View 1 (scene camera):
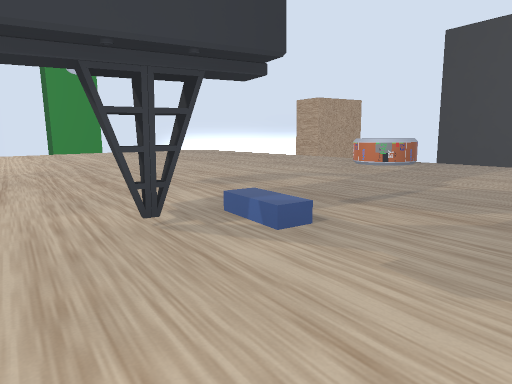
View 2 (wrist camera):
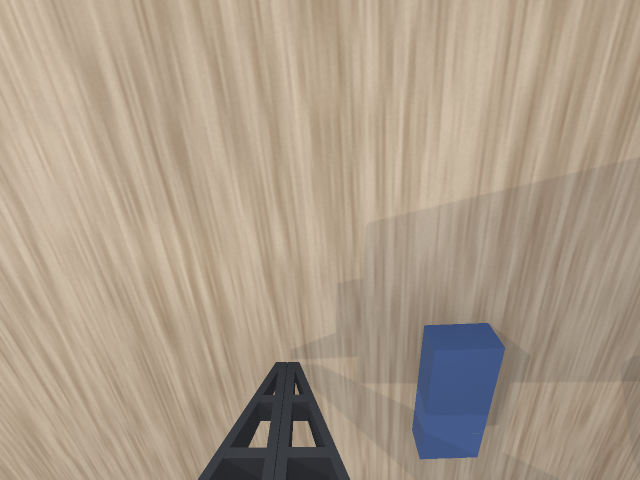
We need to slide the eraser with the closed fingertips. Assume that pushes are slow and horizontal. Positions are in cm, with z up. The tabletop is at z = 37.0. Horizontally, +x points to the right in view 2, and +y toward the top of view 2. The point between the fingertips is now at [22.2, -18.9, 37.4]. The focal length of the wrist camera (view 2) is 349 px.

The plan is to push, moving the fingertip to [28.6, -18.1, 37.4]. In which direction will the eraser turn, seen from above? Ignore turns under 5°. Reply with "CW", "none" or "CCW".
CW
